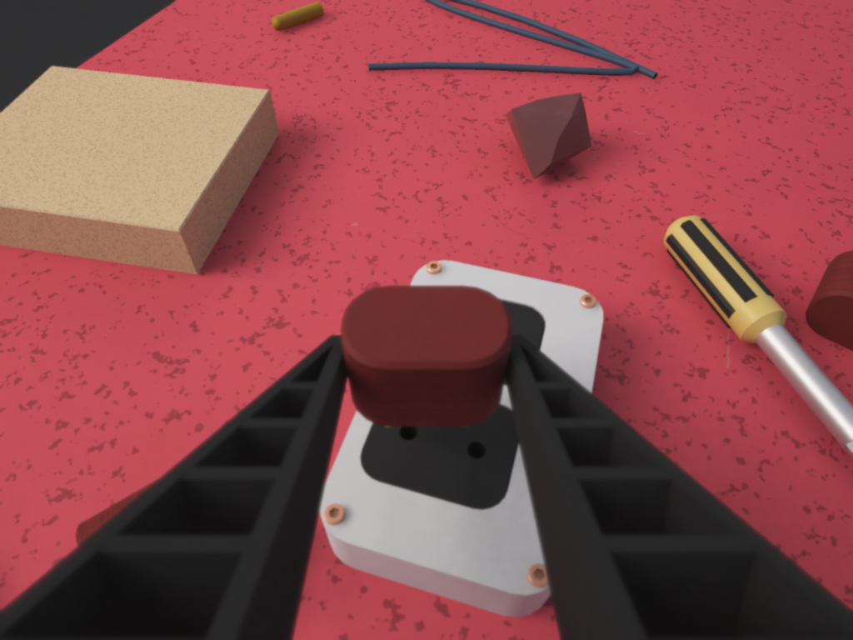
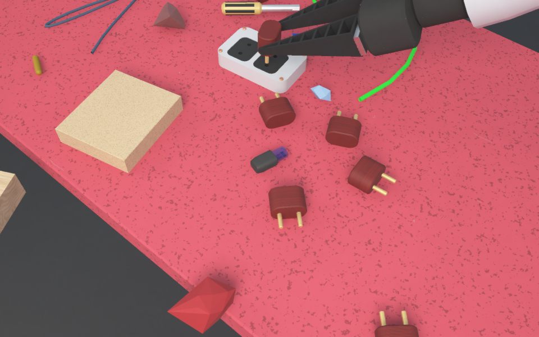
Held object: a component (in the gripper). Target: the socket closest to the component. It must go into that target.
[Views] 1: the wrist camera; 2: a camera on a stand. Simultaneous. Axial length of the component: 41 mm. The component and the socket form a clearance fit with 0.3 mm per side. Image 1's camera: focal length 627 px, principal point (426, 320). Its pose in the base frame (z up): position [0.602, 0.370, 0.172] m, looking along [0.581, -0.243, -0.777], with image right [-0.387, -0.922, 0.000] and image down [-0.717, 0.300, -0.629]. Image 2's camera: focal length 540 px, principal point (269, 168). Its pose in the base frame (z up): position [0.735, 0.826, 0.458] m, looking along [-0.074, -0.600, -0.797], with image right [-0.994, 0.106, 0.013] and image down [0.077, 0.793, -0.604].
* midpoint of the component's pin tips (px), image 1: (426, 421)
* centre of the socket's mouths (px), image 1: (442, 440)
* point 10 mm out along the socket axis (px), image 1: (443, 422)
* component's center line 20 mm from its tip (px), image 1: (426, 378)
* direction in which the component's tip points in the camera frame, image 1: [0.00, 0.63, 0.78]
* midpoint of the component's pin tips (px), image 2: (269, 57)
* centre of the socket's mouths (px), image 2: (271, 60)
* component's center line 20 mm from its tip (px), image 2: (269, 44)
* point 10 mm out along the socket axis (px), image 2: (271, 54)
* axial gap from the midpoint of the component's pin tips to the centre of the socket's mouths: 8.7 mm
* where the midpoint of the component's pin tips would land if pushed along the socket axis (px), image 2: (269, 62)
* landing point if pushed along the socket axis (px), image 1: (426, 437)
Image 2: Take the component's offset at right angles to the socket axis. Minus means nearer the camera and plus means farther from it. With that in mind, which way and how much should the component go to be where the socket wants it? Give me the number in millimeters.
+3.8 mm
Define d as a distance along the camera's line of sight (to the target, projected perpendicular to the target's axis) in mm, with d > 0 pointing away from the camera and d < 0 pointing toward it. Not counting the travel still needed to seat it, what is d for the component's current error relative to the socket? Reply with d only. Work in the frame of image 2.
-3.8
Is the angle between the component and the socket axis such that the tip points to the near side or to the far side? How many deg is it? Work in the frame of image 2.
0.0°
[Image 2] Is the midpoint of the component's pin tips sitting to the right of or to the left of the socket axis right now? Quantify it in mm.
2.2 mm left
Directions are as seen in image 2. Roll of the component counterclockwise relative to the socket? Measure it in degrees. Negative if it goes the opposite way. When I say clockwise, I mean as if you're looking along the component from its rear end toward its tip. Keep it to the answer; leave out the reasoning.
16.7
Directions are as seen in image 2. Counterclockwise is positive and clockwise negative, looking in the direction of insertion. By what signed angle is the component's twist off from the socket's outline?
+16.7°
